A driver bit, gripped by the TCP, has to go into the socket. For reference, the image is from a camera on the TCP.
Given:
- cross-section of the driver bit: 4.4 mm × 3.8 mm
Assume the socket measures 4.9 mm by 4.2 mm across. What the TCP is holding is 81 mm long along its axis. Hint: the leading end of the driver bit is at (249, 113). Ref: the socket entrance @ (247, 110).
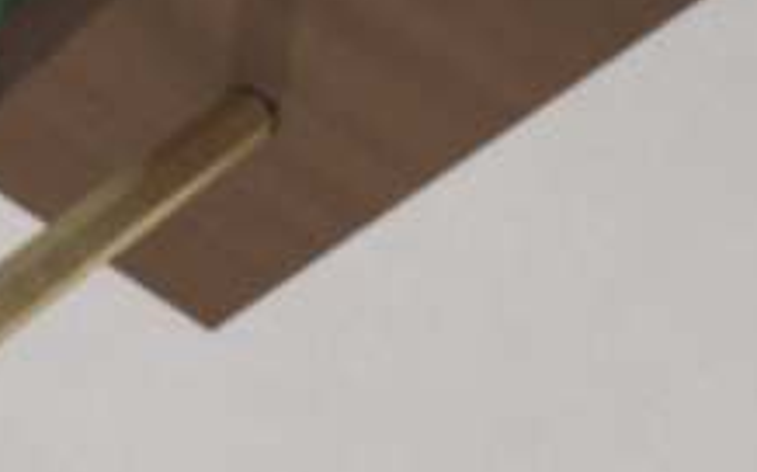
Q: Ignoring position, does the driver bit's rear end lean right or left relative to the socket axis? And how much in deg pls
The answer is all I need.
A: Left, 22°
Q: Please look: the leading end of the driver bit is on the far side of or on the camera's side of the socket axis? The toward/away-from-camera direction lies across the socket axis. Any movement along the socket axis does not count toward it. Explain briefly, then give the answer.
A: Tip at (249, 113), socket at (247, 110)
Gap along the axis ≈ 1.0 mm
Pushed straight in, it lands at (253, 103)
Its miss has a component of 8.5 px towards the camera
Scale that way ≈ 8.36 px/mm
Offset = 8.5 / 8.36 = 1.0 mm
Answer: Camera's side
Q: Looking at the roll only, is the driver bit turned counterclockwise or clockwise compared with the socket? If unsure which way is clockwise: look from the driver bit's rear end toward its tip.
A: Clockwise
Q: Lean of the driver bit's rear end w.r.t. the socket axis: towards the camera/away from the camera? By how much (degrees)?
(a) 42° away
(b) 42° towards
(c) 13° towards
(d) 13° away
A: c
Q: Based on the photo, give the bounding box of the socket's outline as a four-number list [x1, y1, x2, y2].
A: [219, 90, 275, 130]
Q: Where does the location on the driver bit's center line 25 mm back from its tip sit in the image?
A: (46, 267)
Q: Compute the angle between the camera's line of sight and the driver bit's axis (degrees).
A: 43°
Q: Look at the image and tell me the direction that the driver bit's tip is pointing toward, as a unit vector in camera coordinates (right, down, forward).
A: [0.56, -0.34, 0.75]
